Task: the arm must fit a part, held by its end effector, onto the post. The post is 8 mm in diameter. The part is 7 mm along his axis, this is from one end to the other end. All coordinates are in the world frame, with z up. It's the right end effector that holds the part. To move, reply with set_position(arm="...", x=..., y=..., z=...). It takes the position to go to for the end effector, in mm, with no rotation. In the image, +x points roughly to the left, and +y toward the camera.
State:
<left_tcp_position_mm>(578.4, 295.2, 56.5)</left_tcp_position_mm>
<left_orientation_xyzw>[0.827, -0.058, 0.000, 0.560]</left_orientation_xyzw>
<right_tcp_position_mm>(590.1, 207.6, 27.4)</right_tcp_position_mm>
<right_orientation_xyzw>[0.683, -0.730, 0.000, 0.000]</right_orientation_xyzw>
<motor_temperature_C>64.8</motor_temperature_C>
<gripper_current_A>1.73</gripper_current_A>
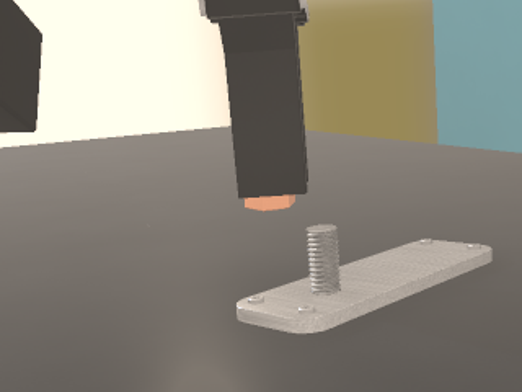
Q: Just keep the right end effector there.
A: set_position(arm="right", x=590.1, y=207.6, z=27.4)
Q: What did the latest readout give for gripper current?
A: 1.73 A
